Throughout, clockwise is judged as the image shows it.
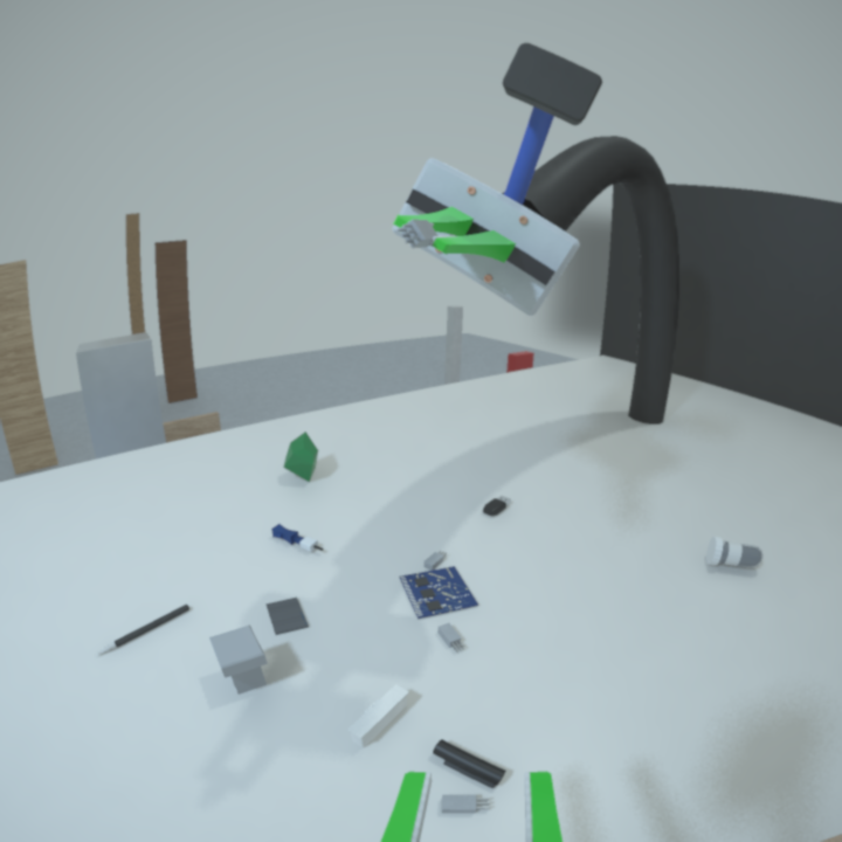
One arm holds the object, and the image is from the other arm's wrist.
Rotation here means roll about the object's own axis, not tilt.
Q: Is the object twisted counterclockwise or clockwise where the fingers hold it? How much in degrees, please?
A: 28° clockwise
